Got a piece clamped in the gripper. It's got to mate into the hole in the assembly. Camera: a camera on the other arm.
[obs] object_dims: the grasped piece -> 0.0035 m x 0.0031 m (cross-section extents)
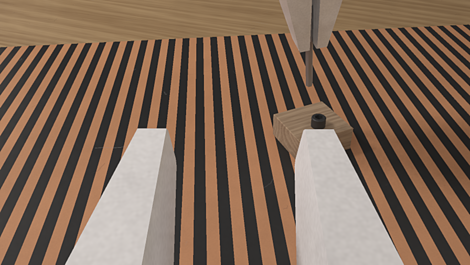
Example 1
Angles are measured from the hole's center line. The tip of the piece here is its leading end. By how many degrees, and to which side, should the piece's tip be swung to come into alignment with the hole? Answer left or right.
2.8 degrees, left
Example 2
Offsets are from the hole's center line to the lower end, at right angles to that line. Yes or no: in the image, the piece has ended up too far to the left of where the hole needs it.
Yes
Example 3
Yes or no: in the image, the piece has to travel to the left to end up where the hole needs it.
No
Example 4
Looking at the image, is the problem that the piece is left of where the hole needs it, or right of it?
It's left of it.
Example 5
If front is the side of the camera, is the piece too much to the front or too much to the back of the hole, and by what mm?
Too much to the back, 10.7 mm.
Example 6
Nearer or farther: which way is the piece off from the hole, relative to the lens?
Farther
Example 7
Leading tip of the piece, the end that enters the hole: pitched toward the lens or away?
Away
